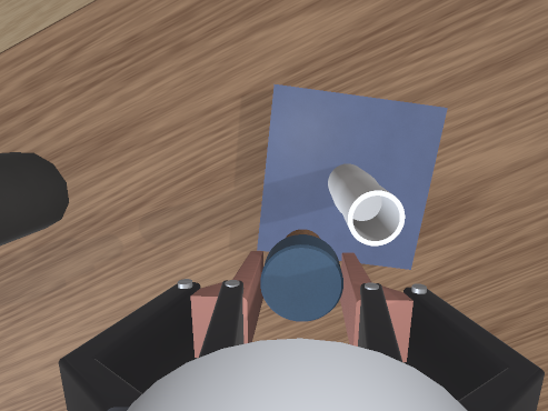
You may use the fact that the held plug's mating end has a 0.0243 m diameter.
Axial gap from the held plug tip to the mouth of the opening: 3.2 mm
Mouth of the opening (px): (376, 218)
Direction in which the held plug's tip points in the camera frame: [0.01, -0.27, 0.96]
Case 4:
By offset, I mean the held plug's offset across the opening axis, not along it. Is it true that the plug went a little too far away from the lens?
Yes
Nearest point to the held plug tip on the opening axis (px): (377, 220)
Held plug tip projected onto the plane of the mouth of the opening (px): (302, 247)
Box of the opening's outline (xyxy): [352, 195, 399, 241]
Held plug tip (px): (302, 249)
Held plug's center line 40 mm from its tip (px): (302, 279)
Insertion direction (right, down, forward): [0.01, -0.27, 0.96]
